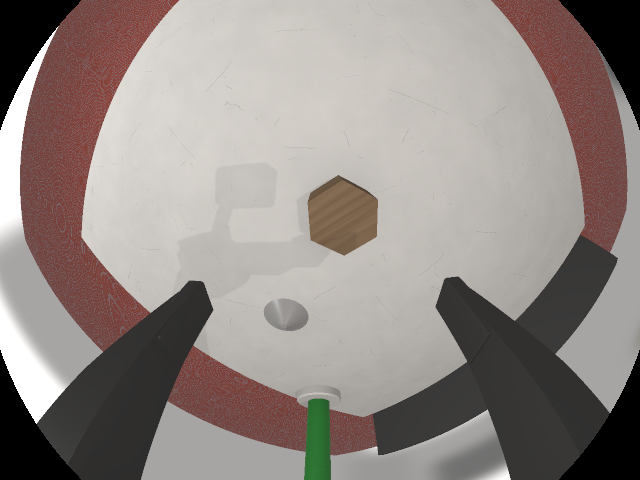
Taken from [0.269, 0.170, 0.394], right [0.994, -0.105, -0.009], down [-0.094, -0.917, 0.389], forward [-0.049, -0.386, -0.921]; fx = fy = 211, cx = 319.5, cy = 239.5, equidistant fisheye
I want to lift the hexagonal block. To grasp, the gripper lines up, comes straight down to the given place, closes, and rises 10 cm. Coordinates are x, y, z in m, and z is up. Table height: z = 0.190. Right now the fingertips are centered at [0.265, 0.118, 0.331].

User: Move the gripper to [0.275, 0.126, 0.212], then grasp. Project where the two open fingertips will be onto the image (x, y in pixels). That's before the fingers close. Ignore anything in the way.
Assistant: [279, 206] and [387, 205]

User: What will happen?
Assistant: It's held firmly, and lifts cleanly.
